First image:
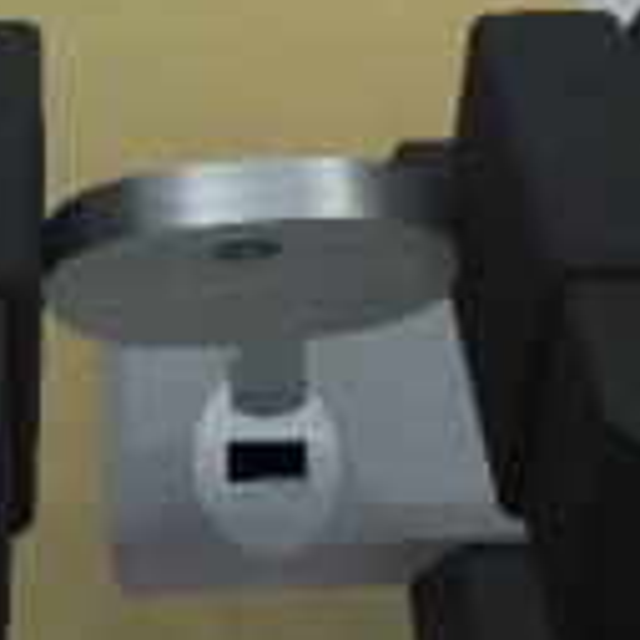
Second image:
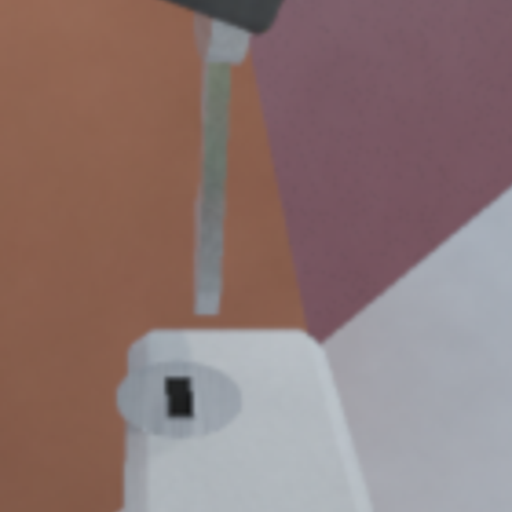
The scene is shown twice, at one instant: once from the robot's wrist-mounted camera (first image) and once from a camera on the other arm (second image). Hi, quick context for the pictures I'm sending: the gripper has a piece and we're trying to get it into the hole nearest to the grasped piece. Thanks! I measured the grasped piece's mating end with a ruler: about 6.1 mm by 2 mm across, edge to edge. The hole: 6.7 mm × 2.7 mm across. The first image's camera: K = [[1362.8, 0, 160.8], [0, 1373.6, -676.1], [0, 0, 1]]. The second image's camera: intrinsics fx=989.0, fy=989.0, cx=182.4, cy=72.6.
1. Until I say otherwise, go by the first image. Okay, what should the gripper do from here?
Tilt the piece's tail end 5.2° right, pivoting on its leading end. Move the piece 2.2 mm down in the image. Then slide it straight in.

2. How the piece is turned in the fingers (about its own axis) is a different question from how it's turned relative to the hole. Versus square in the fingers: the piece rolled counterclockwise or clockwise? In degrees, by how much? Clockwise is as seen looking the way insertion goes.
Counterclockwise, 1.2°
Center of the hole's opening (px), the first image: [266, 459]
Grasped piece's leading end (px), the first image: [268, 402]
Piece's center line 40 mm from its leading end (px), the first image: [247, 244]
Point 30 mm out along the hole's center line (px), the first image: [292, 375]
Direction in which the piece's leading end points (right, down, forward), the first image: [0.08, 0.75, 0.66]
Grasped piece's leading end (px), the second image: [205, 310]
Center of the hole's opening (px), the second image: [179, 397]
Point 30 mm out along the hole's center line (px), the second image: [187, 101]
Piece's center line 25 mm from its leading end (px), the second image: [216, 47]
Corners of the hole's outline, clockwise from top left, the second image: [164, 376], [191, 376], [195, 419], [166, 419]
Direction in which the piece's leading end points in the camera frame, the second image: [-0.04, 0.98, 0.21]
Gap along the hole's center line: 9.3 mm
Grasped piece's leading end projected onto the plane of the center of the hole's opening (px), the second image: [202, 396]
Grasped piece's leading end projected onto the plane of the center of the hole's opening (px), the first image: [262, 426]
